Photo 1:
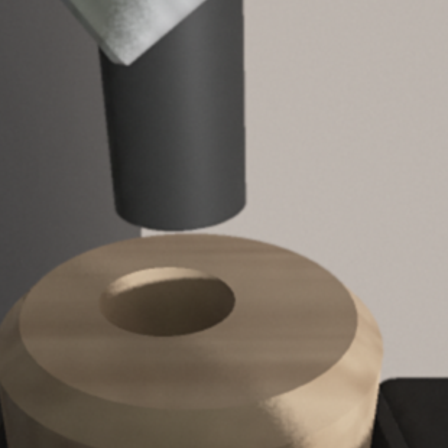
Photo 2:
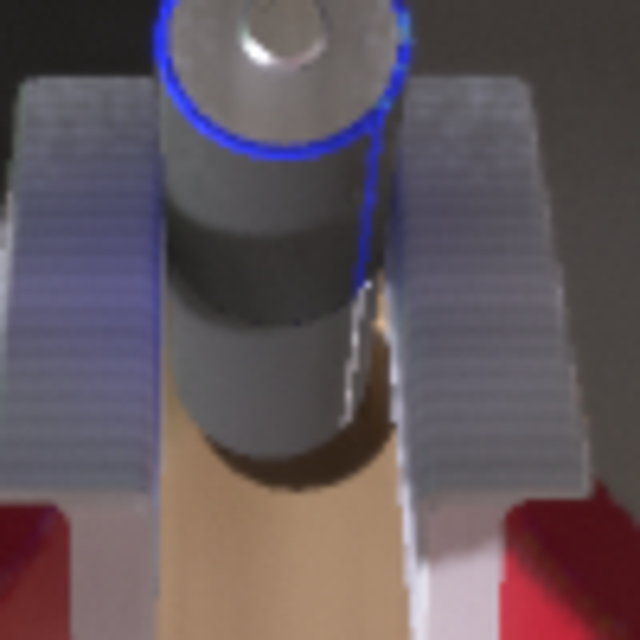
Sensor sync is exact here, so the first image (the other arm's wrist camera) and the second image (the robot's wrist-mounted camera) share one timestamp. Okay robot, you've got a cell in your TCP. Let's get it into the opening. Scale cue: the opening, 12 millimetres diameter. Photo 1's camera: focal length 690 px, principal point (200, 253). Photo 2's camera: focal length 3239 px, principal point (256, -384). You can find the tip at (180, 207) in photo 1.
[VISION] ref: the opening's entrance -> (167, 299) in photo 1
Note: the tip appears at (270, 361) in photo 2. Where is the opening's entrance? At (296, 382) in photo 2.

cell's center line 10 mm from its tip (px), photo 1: (173, 82)
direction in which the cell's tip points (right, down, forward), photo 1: [0.04, 0.89, 0.45]
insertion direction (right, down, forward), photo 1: [0.00, 0.90, 0.45]
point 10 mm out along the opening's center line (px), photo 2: (300, 333)
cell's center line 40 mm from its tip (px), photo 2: (282, 72)
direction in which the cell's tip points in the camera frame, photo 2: [-0.01, 0.50, 0.86]
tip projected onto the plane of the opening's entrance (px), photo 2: (267, 406)
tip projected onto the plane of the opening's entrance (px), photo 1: (182, 308)

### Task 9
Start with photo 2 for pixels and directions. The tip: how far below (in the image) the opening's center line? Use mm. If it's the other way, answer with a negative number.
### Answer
1

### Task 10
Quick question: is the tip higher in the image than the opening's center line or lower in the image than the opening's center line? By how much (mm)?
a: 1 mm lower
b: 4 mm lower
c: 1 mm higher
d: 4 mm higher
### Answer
a

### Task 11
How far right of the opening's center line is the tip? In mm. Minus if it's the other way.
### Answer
-2

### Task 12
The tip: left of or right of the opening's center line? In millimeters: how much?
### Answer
left, 2 mm

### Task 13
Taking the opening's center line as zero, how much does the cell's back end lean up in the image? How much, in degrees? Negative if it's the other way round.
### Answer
2
